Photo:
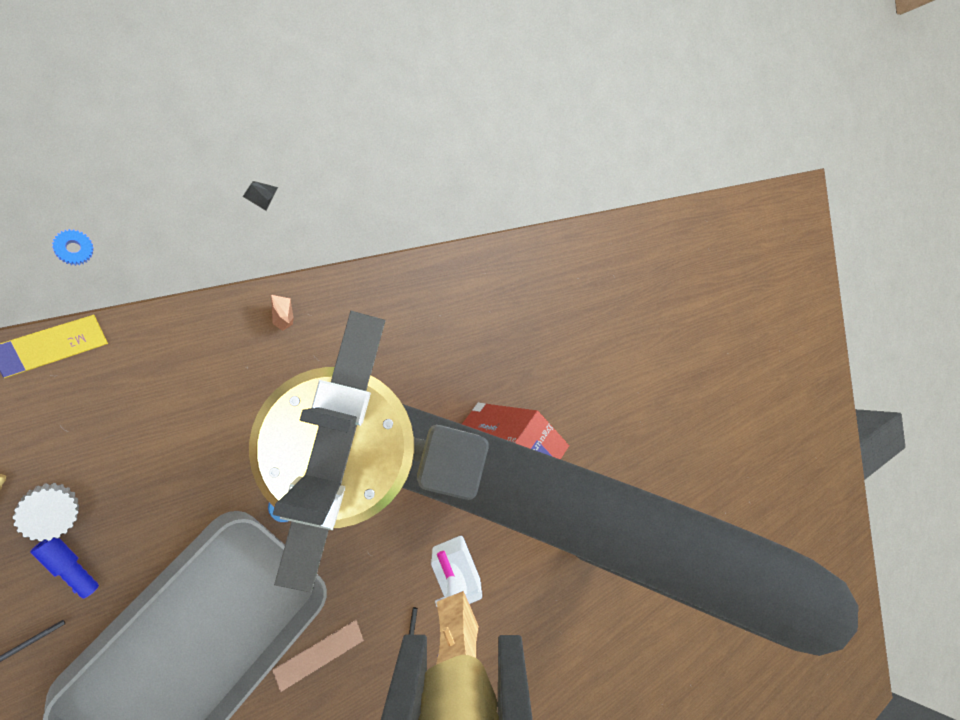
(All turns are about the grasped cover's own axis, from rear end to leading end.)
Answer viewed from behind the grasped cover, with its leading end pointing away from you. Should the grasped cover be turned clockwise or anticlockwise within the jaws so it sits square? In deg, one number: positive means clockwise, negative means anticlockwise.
22
